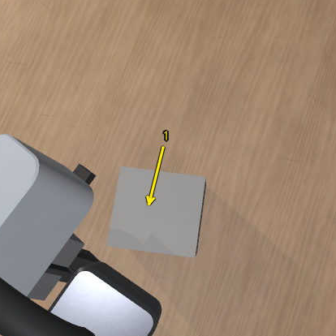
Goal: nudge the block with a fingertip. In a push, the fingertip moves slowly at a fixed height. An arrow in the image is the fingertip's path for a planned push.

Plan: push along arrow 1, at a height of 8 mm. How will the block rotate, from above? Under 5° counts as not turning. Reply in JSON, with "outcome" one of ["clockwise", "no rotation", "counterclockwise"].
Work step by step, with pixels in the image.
The push goes from (163, 147) to (149, 203).
In the image, it goes mostly down.
The center of mass is at (161, 212).
The push's line passes left of the center of mass.
Pushing down, left of the center of mass, turns it counterclockwise.
Answer: {"outcome": "counterclockwise"}
